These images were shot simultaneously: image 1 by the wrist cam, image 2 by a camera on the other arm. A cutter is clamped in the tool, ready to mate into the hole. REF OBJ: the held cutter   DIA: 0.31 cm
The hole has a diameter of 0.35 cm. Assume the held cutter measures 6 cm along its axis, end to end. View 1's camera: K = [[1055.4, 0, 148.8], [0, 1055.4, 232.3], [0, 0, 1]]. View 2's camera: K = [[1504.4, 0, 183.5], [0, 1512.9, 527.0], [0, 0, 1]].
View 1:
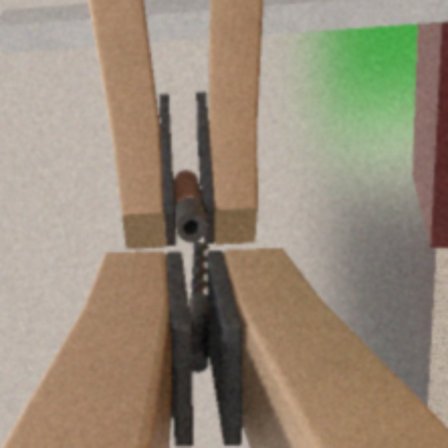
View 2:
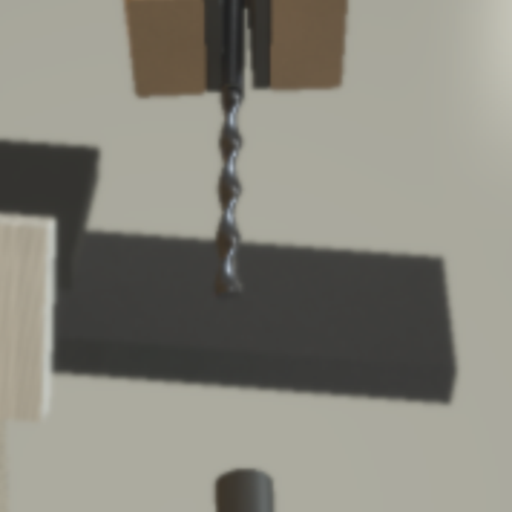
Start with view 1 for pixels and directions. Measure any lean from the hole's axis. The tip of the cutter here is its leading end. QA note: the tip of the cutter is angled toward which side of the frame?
Right
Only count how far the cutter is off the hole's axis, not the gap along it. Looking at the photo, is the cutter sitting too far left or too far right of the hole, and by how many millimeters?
Too far right, 1.1 mm
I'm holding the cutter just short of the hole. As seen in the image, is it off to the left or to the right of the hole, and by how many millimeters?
To the right, 1.1 mm
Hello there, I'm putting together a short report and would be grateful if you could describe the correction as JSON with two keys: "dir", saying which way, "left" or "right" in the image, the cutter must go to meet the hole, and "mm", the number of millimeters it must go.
{"dir": "left", "mm": 1.1}
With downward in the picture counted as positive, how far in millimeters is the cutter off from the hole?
-2.9 mm
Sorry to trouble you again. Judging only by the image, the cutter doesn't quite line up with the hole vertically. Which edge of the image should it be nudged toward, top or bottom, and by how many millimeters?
Bottom, 2.9 mm
